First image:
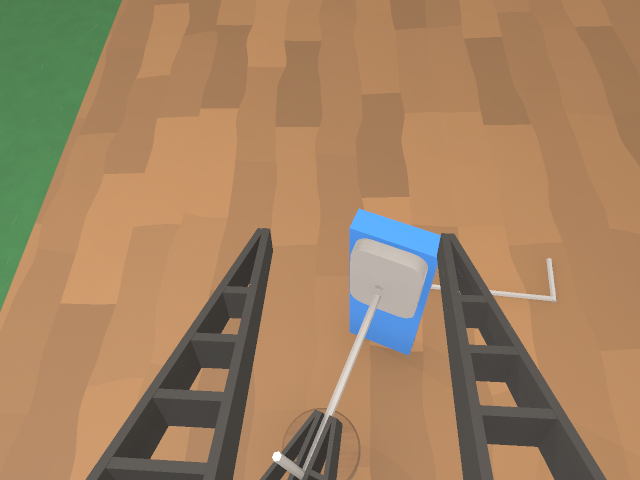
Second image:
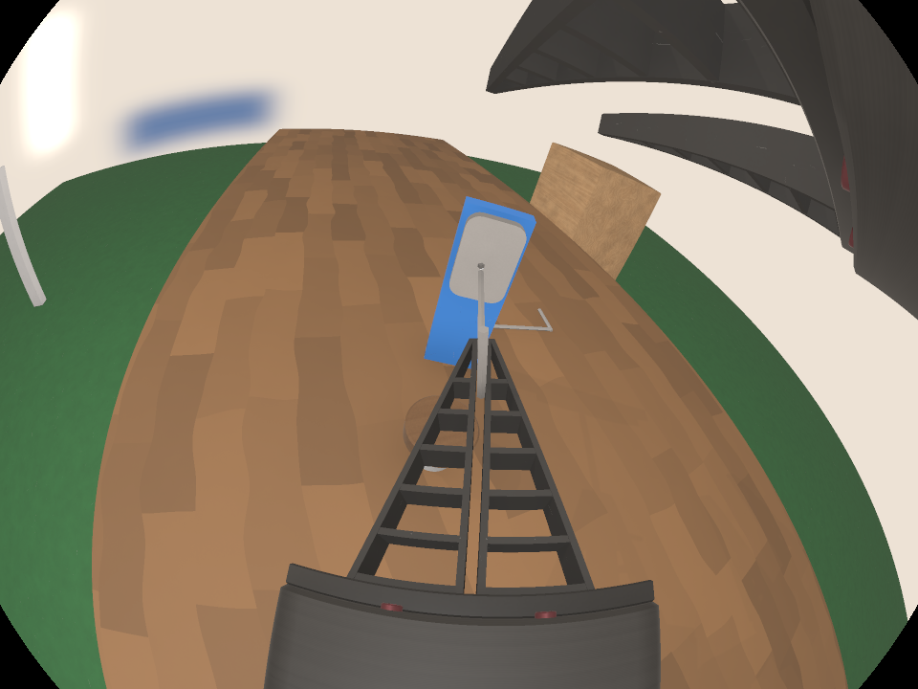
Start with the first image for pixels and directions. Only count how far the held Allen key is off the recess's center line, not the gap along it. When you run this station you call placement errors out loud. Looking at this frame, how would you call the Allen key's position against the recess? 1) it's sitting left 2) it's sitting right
2
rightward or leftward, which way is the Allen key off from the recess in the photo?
rightward
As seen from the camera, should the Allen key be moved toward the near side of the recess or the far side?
near
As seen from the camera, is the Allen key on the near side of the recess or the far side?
far
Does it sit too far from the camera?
Yes.
